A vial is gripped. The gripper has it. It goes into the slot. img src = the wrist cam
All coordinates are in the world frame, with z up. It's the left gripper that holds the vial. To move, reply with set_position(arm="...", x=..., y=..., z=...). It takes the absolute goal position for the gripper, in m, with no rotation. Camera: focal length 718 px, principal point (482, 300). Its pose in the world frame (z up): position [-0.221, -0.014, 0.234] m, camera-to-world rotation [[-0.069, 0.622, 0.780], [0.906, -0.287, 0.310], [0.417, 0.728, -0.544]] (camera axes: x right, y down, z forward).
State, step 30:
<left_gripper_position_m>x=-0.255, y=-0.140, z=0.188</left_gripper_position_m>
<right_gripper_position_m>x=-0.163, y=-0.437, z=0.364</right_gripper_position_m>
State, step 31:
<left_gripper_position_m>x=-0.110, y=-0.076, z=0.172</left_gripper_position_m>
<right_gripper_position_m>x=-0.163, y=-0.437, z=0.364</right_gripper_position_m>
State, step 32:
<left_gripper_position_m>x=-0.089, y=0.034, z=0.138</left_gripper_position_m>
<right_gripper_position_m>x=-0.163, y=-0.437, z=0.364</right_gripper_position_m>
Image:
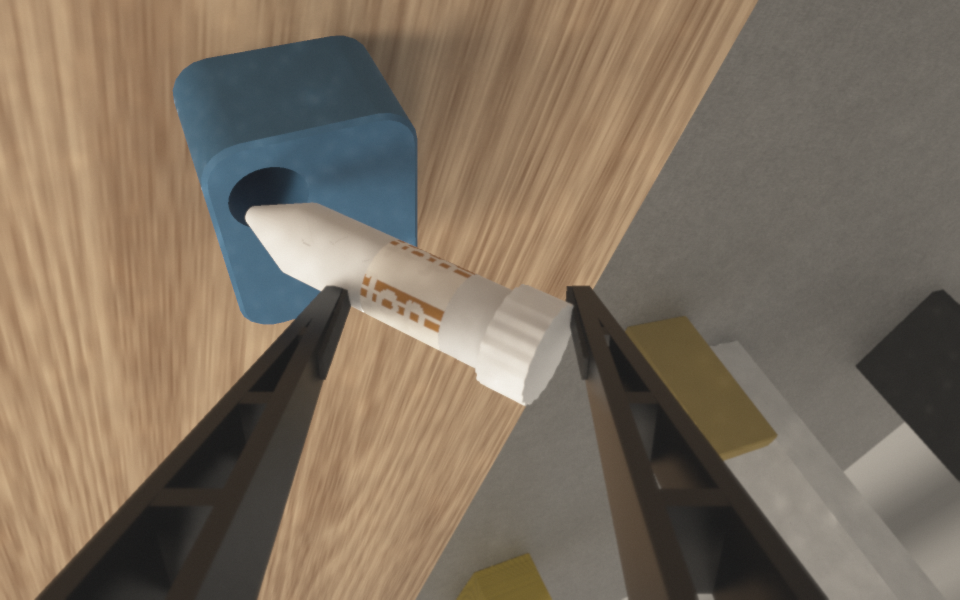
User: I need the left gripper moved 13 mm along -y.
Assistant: set_position(arm="left", x=-0.089, y=0.021, z=0.138)

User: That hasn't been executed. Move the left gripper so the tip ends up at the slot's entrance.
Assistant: set_position(arm="left", x=-0.082, y=0.040, z=0.127)
